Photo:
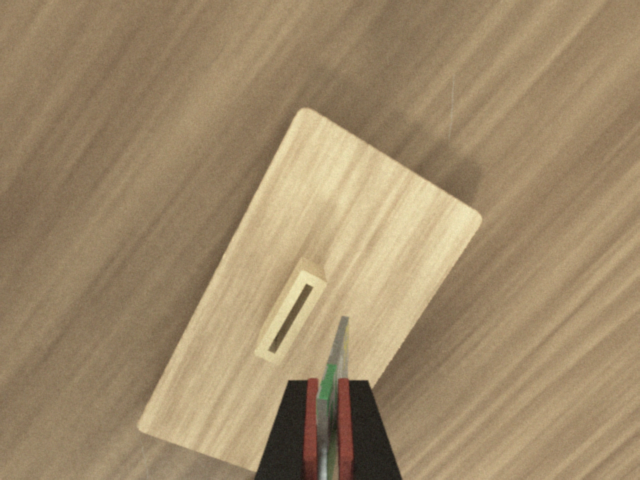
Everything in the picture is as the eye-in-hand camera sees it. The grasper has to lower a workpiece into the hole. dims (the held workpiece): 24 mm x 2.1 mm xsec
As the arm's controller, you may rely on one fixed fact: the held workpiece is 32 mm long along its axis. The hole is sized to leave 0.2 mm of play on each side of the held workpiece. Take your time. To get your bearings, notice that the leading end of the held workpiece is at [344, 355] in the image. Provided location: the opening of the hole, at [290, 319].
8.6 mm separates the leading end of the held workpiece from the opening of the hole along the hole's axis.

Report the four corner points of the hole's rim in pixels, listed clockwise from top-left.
[306, 283], [313, 287], [275, 353], [267, 350]
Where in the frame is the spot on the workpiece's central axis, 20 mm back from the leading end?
[332, 407]
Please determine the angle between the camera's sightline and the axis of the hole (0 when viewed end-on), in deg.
28
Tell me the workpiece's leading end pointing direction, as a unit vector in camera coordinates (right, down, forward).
[0.18, -0.22, 0.96]
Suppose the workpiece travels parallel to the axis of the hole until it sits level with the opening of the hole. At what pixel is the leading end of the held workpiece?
[340, 338]
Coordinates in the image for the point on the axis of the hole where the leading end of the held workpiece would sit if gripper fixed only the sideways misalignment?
[289, 334]
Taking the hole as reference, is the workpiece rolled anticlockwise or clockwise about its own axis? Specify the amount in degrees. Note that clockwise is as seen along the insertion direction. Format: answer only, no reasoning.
29° anticlockwise
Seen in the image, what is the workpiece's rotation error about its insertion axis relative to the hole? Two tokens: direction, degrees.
anticlockwise 29
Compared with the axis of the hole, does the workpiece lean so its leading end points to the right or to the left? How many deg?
15° right
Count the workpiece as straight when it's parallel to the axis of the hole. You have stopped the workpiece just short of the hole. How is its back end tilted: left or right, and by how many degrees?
Left, 15°
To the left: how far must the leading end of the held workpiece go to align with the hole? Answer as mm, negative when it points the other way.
14.6
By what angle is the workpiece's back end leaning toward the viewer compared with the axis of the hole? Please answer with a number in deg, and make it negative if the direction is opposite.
2
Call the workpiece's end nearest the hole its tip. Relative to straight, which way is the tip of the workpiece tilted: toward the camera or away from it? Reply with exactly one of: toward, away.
away
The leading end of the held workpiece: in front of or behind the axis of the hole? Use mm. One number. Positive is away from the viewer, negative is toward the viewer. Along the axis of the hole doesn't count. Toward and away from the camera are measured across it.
8.4
